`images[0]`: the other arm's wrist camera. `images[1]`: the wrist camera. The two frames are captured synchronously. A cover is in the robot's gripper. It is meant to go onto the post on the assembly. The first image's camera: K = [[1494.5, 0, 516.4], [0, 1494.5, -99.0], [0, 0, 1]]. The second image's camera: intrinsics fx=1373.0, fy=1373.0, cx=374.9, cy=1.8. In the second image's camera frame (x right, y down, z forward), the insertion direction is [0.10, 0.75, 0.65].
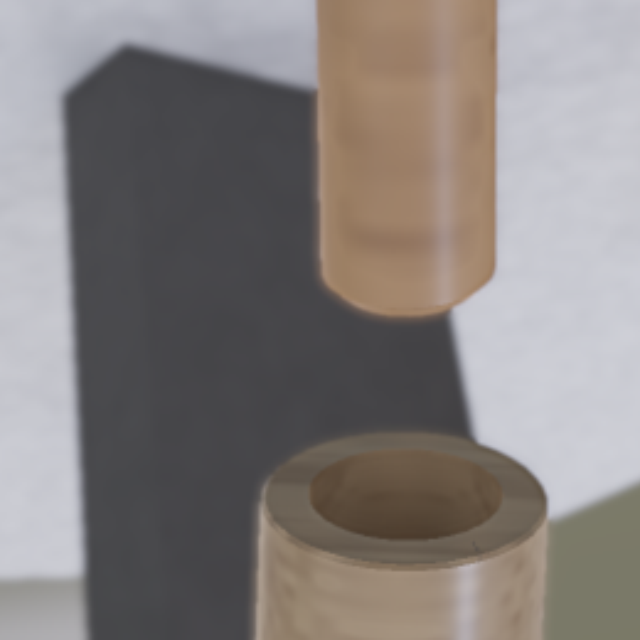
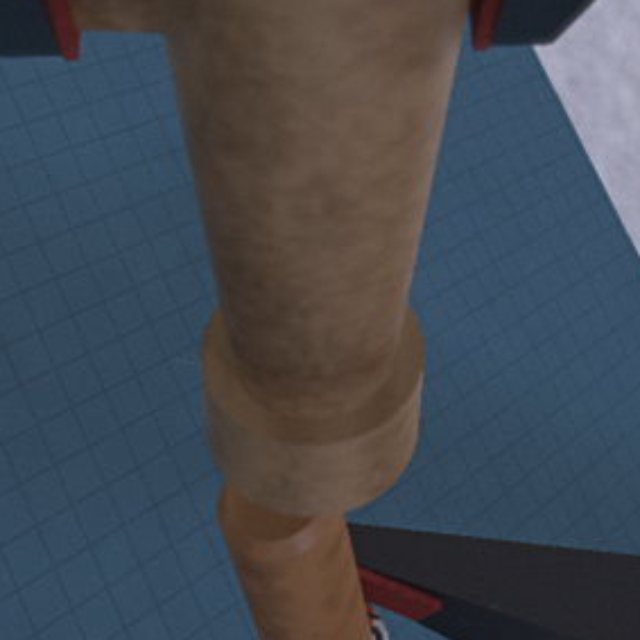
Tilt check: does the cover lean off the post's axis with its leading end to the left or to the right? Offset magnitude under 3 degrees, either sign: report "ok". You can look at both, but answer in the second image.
left
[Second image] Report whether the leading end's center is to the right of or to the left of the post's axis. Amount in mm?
6 mm right
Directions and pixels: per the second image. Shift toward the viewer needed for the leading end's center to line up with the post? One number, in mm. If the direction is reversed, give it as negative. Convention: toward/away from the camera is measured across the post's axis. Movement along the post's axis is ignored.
-2
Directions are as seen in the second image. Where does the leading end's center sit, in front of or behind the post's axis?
in front
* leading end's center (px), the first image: (406, 491)
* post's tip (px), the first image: (409, 283)
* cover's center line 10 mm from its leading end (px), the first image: (400, 619)
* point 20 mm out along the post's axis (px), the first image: (411, 514)
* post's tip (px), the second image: (275, 494)
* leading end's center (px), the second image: (312, 421)
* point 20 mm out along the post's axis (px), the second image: (244, 390)
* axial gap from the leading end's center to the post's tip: 14 mm
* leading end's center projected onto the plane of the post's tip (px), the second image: (329, 492)
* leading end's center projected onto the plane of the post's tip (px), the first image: (404, 321)
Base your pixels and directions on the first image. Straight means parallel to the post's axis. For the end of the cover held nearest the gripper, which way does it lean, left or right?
left
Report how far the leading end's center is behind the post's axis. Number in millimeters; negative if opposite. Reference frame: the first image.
-6
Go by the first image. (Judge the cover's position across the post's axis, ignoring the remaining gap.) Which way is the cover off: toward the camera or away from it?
Toward the camera, 6 mm.
